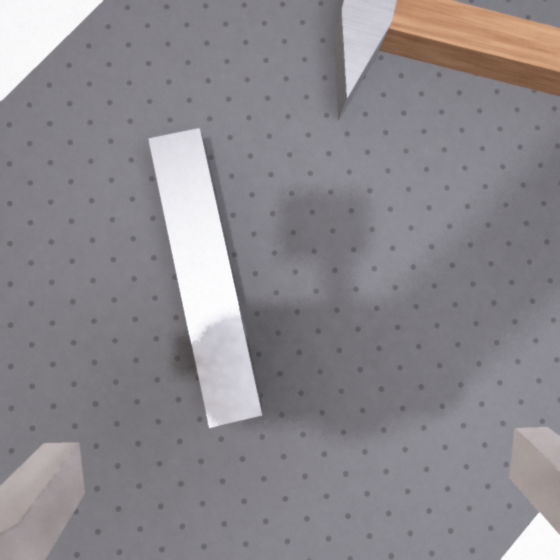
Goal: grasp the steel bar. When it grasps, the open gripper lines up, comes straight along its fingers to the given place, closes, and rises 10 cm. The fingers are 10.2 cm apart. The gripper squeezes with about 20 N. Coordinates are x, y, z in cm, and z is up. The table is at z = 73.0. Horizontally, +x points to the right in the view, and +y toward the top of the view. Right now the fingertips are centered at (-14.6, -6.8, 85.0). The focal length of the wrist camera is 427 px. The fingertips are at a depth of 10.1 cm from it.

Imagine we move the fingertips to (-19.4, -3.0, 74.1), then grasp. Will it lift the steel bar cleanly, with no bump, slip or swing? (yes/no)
yes

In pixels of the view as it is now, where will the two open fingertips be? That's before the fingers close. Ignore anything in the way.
(81, 304) and (289, 299)

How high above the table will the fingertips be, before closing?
1.1 cm

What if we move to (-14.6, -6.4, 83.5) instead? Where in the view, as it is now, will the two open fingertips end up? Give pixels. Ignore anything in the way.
(106, 431) and (479, 419)

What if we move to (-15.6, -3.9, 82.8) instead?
(82, 335) and (431, 327)

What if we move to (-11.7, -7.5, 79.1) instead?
(229, 427) and (498, 418)
